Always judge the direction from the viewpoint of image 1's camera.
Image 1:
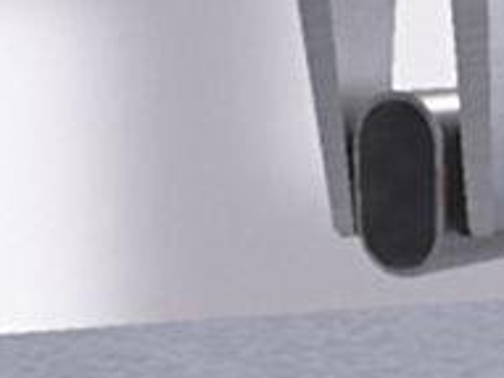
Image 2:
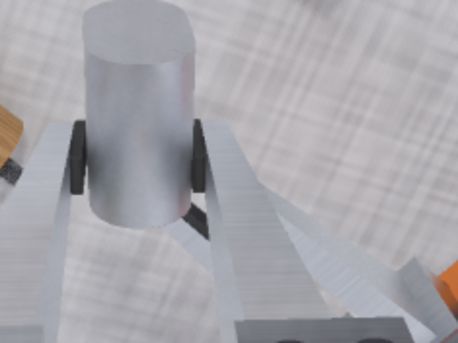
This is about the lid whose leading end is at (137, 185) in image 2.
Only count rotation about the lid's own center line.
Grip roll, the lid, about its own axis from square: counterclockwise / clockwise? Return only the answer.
clockwise
